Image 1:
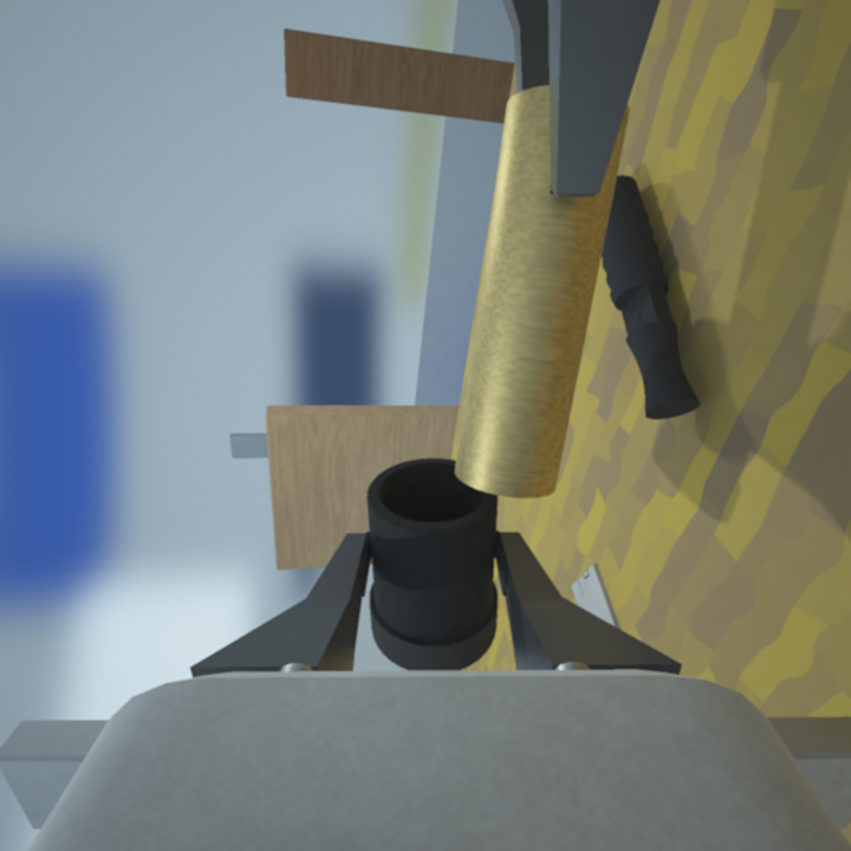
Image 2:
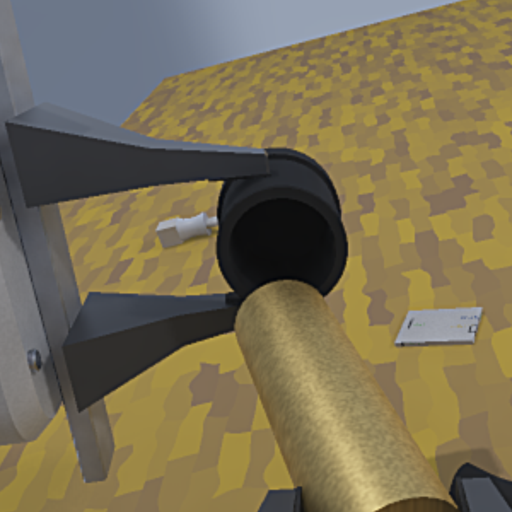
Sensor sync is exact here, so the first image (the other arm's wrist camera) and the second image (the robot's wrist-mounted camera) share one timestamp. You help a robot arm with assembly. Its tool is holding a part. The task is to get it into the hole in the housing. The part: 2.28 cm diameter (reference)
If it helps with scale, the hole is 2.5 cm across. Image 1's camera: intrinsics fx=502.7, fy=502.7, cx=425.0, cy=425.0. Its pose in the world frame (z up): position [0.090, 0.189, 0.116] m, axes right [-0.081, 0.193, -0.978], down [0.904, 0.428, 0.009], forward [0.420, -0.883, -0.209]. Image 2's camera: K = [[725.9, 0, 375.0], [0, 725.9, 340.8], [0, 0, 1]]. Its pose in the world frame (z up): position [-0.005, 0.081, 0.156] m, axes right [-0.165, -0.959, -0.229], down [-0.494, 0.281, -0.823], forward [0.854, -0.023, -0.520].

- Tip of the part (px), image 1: (504, 478)
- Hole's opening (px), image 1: (432, 489)
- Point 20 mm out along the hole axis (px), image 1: (431, 411)
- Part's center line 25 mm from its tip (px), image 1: (523, 368)
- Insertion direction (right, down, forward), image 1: [0.02, 0.90, 0.44]
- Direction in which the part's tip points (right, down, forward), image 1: [-0.12, 0.96, 0.24]
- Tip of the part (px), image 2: (282, 323)
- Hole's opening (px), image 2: (283, 251)
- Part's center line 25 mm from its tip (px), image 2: (311, 380)
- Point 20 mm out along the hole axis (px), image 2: (285, 279)
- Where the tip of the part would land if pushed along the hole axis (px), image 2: (282, 316)
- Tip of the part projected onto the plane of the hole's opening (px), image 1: (503, 493)
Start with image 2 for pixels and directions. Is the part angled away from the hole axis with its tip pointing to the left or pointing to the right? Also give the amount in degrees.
12° left
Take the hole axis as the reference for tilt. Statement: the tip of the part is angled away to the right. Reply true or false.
false
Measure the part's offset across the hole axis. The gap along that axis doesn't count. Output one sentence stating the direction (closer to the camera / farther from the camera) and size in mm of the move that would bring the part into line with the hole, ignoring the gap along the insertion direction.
Move it 16.5 mm closer to the camera.
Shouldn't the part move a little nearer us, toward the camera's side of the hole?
Yes
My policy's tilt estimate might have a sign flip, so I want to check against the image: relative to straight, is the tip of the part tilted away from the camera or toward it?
The tip is tilted toward the camera.
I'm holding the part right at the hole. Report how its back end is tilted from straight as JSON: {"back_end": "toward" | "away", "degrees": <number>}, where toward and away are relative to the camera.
{"back_end": "away", "degrees": 7}
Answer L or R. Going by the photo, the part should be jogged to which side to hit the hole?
R
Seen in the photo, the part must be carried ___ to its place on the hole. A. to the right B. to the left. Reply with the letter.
A
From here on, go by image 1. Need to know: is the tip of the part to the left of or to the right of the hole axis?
Right
